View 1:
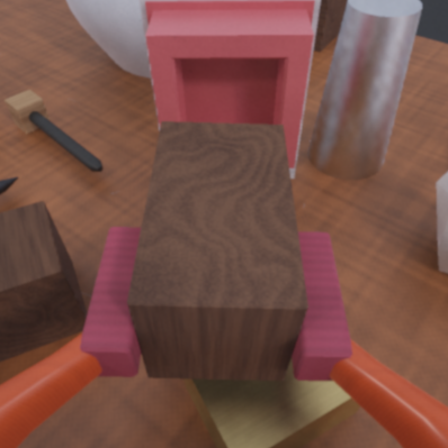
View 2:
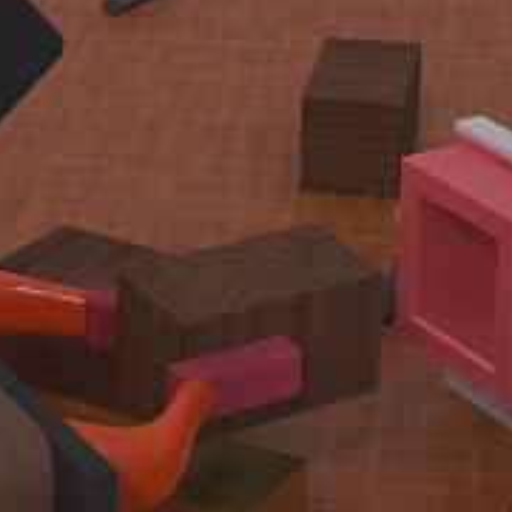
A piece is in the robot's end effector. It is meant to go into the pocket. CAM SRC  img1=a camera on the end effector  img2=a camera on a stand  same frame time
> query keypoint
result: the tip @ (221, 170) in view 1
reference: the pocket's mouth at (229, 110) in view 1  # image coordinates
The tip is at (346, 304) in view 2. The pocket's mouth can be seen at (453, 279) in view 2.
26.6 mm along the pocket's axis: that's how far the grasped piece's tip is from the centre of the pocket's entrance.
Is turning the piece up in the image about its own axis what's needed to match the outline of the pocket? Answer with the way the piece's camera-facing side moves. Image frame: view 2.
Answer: yes
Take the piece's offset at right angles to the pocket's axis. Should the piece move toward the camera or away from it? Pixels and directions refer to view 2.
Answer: toward
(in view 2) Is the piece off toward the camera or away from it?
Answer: away
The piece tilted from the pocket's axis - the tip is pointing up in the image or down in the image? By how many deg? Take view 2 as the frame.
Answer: 0 degrees
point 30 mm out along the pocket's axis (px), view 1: (229, 178)
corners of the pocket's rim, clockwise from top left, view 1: (174, 61), (285, 60), (276, 152), (183, 152)
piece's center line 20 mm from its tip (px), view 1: (219, 229)
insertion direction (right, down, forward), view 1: [0.01, -0.77, 0.64]
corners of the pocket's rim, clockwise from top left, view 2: (417, 194), (495, 241), (490, 367), (412, 316)
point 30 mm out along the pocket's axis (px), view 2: (338, 310)
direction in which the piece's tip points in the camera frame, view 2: [0.81, -0.10, 0.57]
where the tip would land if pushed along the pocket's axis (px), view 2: (447, 277)
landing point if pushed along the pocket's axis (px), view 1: (222, 111)
